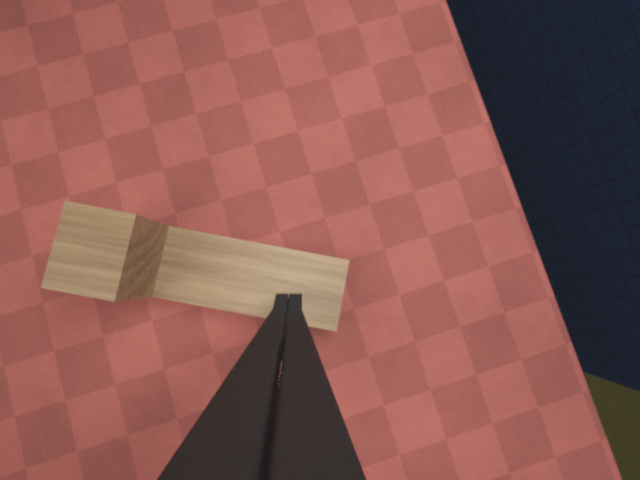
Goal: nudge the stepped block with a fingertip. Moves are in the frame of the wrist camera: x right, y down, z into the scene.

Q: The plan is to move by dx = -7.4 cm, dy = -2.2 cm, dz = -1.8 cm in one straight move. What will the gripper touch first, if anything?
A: The stepped block

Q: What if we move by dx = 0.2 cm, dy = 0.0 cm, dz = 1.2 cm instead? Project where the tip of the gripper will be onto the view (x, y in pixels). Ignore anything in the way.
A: [295, 298]

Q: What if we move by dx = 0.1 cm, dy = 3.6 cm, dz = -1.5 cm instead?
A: [289, 394]
